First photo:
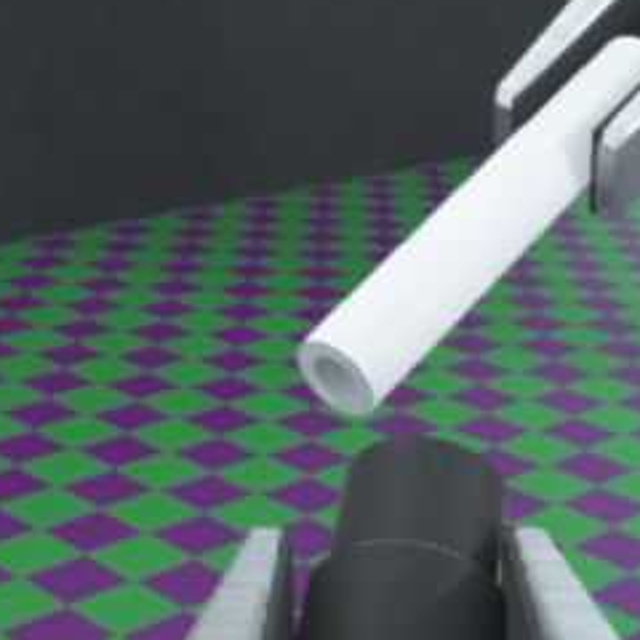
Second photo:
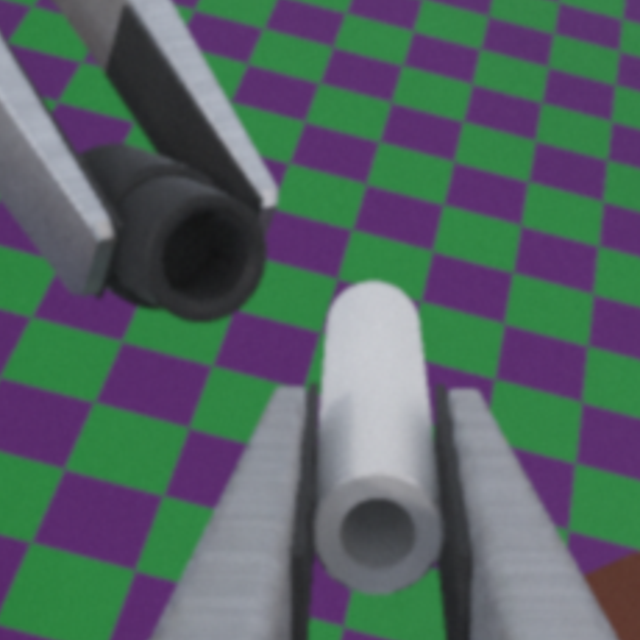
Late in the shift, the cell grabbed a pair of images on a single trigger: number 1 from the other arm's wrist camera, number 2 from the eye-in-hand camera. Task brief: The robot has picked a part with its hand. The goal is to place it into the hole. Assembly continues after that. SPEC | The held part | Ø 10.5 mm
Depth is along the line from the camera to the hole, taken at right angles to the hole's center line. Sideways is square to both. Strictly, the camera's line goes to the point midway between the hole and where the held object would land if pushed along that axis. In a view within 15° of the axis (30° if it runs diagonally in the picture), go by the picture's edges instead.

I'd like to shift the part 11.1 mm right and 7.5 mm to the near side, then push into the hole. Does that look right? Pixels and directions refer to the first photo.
Not yet. Swing the part's back end 28° left and 6° to the far side, pivoting on its tip. Then make that move, and slide it straight in.
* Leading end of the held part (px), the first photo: [335, 378]
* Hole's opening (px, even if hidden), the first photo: [425, 487]
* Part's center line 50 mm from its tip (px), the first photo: [579, 131]
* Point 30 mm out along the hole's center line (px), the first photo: [458, 276]
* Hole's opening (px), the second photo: [208, 259]
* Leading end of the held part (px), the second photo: [373, 326]
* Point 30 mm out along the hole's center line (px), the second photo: [322, 315]
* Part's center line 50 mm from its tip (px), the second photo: [376, 473]
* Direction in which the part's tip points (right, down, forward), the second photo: [0.00, -0.23, 0.97]
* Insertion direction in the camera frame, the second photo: [-0.48, -0.21, 0.85]
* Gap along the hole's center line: 18.7 mm
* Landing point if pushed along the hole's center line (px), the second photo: [300, 291]
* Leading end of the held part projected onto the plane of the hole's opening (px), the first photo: [306, 512]
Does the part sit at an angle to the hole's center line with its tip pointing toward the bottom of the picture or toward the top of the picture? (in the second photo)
Up
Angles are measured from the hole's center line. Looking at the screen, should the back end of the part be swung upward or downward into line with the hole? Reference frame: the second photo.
upward
